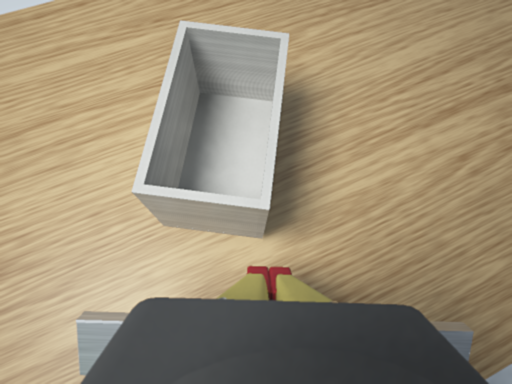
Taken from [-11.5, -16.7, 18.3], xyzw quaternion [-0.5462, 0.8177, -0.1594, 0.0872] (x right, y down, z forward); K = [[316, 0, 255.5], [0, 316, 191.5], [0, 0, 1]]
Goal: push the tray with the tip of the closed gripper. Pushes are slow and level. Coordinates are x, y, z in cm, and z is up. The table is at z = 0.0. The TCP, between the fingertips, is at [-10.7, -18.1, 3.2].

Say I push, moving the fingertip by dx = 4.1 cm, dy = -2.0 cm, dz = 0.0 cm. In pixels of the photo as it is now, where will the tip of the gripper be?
[272, 192]

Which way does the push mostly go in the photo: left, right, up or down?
up

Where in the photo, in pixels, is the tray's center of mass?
[223, 139]

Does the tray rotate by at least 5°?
Yes.

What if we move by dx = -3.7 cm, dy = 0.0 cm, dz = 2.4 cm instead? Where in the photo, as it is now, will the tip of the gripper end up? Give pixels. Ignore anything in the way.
[314, 378]
